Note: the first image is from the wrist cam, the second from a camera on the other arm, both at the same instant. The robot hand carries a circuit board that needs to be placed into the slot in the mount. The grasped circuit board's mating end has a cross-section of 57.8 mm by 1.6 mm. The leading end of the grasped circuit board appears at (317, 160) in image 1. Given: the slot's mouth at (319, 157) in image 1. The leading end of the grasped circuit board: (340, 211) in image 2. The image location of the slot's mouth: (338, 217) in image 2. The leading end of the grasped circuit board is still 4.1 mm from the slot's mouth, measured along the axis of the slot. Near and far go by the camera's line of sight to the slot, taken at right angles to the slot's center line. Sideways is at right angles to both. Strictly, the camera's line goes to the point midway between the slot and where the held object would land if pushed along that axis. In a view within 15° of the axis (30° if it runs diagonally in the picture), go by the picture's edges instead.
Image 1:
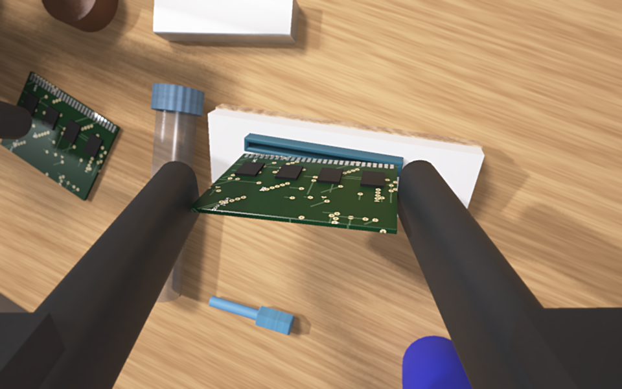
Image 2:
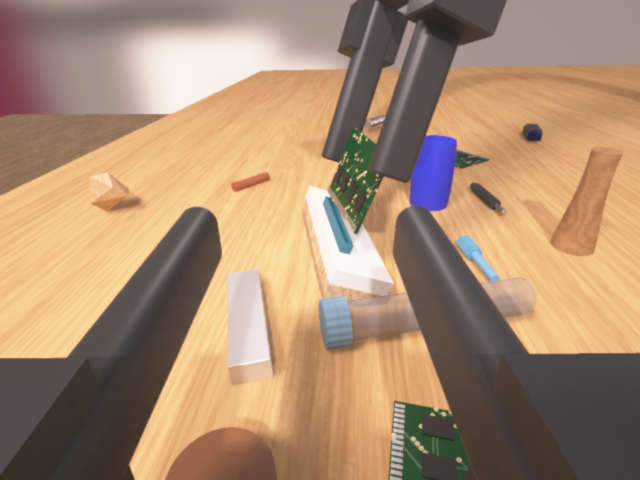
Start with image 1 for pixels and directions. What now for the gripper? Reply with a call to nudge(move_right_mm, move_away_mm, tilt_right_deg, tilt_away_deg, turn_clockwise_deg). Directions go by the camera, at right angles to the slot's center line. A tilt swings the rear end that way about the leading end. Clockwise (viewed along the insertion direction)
nudge(0.0, 0.2, -2, 1, 5)
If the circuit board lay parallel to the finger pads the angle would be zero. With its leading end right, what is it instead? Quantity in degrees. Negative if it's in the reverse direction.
12
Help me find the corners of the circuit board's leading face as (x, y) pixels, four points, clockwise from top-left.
(246, 153), (394, 164), (394, 168), (246, 157)
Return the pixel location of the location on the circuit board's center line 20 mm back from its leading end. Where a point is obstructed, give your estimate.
(306, 183)
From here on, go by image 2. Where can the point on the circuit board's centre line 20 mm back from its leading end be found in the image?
(353, 179)
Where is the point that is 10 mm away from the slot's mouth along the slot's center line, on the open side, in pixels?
(344, 202)
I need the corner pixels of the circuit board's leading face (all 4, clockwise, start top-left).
(327, 192), (329, 193), (356, 234), (353, 233)
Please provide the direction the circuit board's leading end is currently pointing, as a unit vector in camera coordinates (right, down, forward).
[-0.35, 0.85, 0.39]
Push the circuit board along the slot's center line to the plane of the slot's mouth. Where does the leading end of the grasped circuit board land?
(337, 217)
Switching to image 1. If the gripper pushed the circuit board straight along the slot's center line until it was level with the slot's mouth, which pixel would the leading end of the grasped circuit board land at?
(320, 156)
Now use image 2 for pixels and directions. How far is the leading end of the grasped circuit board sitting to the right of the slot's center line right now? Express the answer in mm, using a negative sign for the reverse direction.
-0.2
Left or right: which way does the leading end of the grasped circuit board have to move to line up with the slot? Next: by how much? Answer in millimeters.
0.2 mm right
